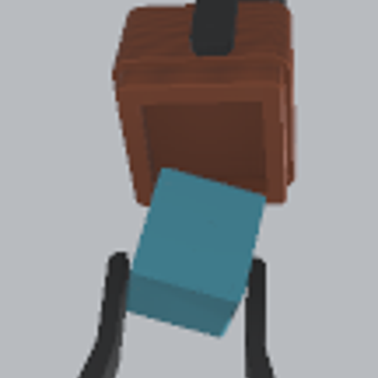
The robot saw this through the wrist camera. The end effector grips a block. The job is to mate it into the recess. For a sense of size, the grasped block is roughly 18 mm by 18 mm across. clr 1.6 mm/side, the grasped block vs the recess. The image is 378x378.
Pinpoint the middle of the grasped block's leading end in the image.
(206, 204)
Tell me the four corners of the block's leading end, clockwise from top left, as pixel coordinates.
(166, 167), (262, 194), (243, 238), (155, 213)
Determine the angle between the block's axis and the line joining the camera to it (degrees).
61°
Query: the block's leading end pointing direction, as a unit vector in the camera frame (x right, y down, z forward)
[0.22, -0.82, 0.53]
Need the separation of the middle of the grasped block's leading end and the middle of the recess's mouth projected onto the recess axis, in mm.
8.0 mm
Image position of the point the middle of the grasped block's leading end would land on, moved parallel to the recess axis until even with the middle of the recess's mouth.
(209, 173)
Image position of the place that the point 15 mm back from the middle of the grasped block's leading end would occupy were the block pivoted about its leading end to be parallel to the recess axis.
(200, 269)
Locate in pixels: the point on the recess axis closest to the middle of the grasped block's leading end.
(201, 181)
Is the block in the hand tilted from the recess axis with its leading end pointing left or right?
right
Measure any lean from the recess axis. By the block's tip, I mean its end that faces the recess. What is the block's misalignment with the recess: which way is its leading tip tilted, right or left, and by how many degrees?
Right, 8 degrees
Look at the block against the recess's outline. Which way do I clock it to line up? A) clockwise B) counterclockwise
B
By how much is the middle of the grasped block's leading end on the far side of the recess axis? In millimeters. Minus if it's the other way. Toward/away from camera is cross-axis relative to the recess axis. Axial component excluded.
5.4
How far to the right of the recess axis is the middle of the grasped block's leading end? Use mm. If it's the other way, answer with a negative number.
1.3
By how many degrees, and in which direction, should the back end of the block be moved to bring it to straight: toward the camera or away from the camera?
16°, toward the camera
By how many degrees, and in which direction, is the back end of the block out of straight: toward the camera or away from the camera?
16°, away from the camera
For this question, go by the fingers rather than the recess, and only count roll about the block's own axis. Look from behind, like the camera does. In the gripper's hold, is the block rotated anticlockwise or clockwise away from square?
It's rotated clockwise by 10 degrees.
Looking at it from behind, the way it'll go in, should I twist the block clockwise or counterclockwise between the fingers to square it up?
counterclockwise
